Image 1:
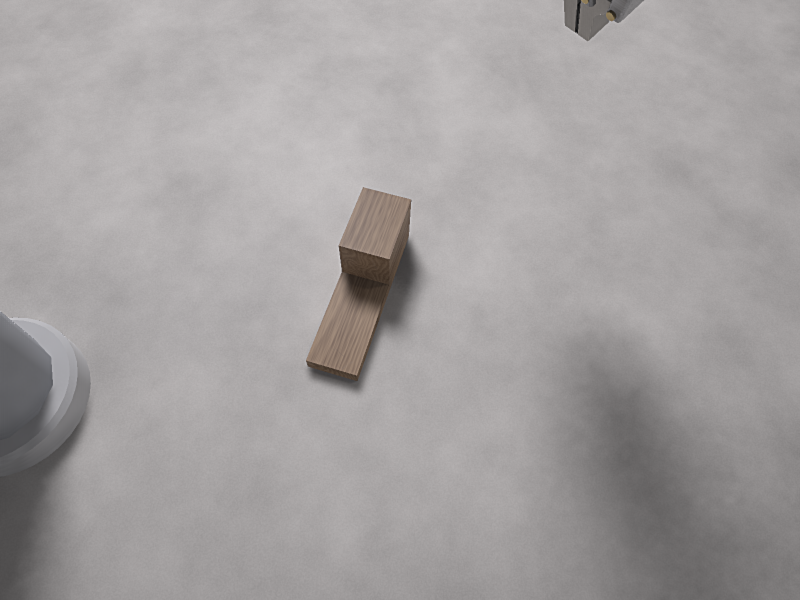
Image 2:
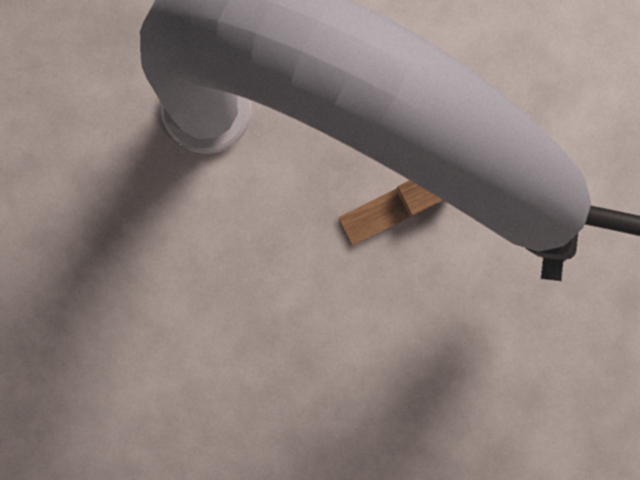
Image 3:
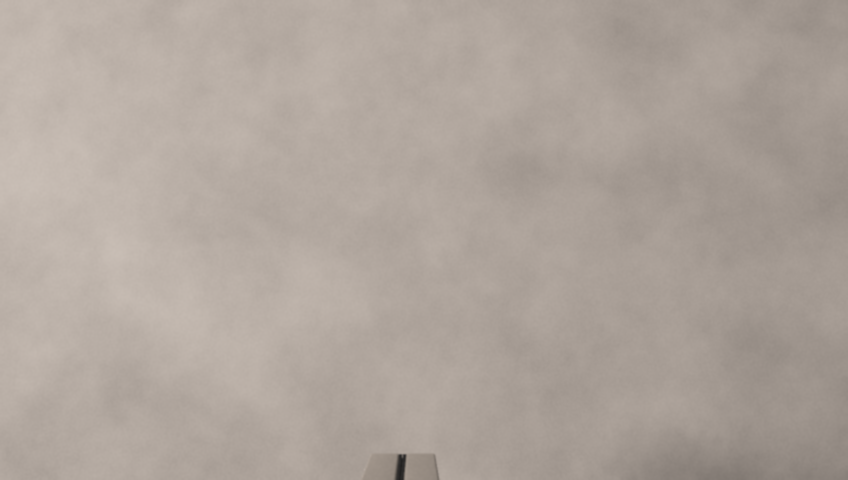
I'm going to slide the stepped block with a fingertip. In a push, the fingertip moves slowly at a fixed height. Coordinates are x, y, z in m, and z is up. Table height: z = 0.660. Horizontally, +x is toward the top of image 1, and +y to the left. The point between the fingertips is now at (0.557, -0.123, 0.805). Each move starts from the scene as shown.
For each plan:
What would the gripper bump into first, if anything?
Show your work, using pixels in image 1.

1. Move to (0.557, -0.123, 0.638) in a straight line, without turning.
Path of the gripper's tip: (586, 23) to (519, 220)
Height above the table: 0.145 m to -0.022 m
After 0.143 m, a finger hits the table at (518, 207).
Answer: The table

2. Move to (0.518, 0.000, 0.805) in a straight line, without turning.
Path of the gripper's tip: (586, 23) to (334, 74)
Height above the table: 0.145 m to 0.145 m
Nothing is in the way.
Answer: Nothing

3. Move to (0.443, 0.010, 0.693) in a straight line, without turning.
Path of the gripper's tip: (586, 23) to (324, 325)
Height above the table: 0.145 m to 0.033 m
Nothing is in the way.
Answer: Nothing

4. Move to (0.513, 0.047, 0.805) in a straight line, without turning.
Path of the gripper's tip: (586, 23) to (230, 79)
Height above the table: 0.145 m to 0.145 m
Nothing is in the way.
Answer: Nothing
